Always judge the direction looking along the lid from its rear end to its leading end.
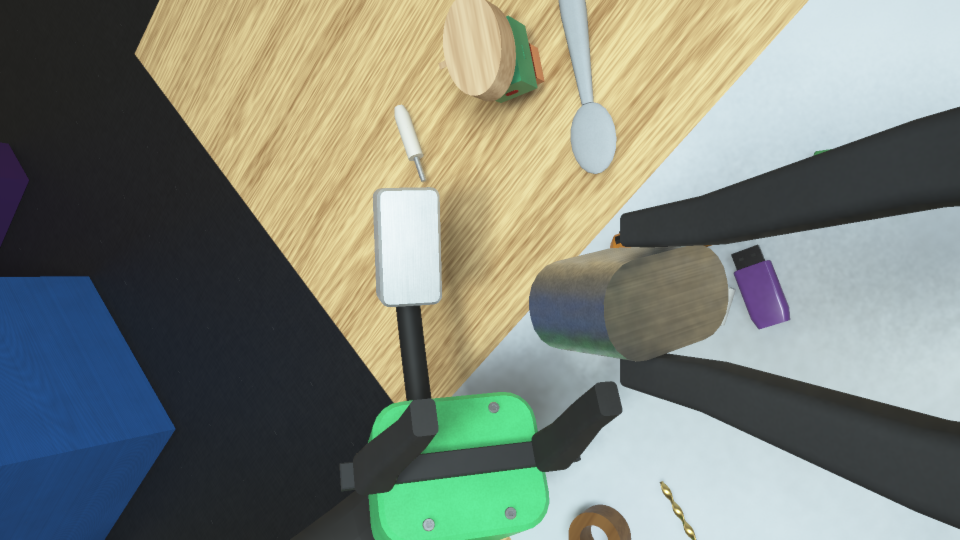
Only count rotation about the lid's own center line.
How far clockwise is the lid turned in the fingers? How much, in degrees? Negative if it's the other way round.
-11
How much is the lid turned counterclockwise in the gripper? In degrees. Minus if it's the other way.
11
